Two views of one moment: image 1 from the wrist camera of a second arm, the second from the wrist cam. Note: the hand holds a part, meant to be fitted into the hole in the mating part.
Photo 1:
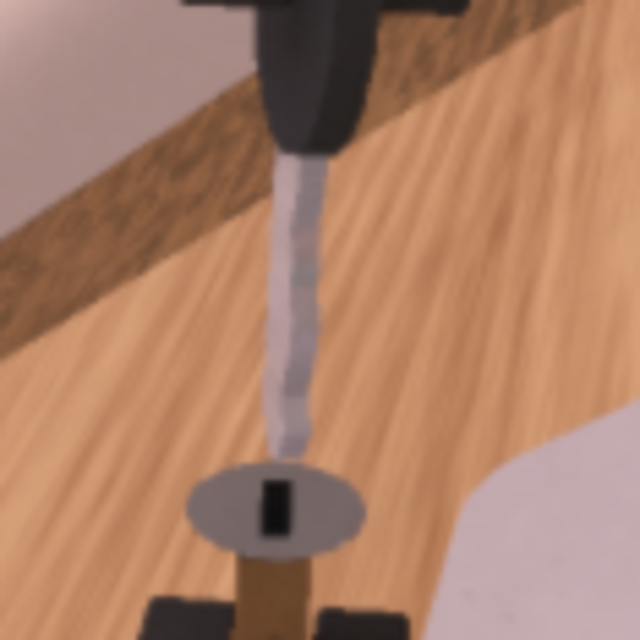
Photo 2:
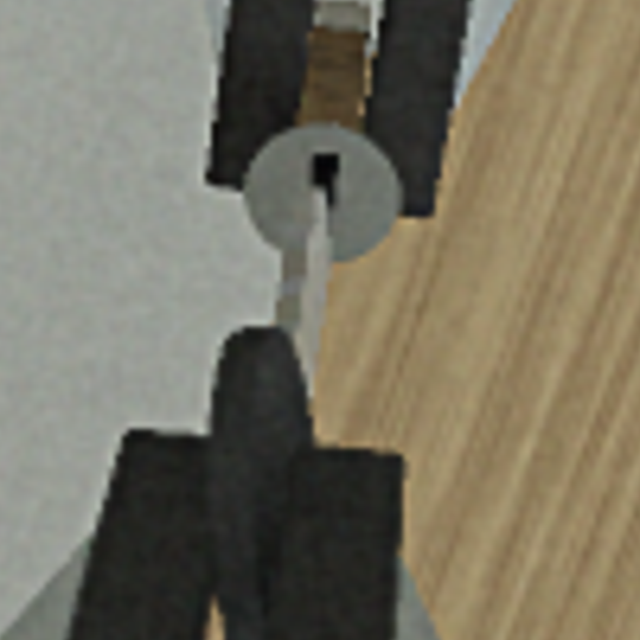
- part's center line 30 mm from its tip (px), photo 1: (308, 57)

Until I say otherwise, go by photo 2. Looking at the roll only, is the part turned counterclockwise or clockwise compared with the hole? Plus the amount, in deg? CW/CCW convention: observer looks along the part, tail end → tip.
counterclockwise, 14°

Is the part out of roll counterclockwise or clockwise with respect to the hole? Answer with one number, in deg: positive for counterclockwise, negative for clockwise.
14

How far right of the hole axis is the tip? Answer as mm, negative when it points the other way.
-0.6
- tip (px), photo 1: (285, 455)
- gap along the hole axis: 6.4 mm
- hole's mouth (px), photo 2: (322, 195)

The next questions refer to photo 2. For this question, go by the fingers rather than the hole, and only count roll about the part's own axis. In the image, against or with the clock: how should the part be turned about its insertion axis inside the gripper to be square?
with the clock
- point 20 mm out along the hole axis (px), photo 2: (307, 311)
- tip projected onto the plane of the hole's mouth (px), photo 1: (282, 528)

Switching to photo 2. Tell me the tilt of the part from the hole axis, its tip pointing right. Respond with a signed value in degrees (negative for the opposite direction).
1
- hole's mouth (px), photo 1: (276, 508)
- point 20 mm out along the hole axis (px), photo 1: (285, 273)

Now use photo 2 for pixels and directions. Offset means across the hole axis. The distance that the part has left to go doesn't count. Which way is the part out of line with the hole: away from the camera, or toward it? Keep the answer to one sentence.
It is out of line toward the camera.

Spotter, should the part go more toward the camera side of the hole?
No
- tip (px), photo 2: (314, 200)

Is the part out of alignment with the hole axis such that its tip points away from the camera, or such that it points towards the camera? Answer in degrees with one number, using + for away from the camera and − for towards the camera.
-10

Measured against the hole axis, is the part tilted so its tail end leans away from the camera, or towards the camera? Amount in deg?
away, 10°
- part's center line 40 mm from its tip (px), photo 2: (261, 549)
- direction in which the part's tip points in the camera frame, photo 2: [0.10, -0.50, 0.86]
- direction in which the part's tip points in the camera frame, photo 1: [-0.06, 0.98, 0.20]
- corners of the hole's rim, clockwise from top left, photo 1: (262, 479), (292, 480), (291, 539), (258, 538)
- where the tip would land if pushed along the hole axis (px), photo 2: (318, 166)

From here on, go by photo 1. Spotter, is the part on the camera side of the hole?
Yes

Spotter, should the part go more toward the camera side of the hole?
No
